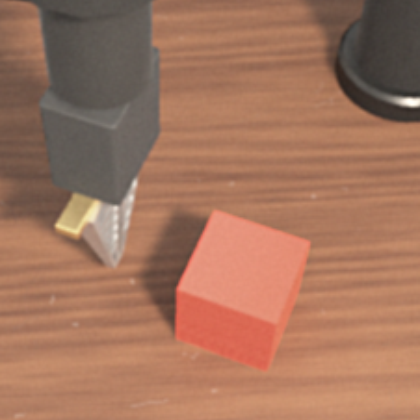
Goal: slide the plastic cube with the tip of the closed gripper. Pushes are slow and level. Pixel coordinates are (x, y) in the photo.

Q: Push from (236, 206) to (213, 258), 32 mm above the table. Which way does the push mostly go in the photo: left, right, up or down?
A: down

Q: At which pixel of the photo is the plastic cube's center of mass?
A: (240, 291)

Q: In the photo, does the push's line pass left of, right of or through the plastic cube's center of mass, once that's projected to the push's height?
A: Left of it

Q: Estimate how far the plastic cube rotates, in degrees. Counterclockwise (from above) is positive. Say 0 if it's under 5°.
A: 28
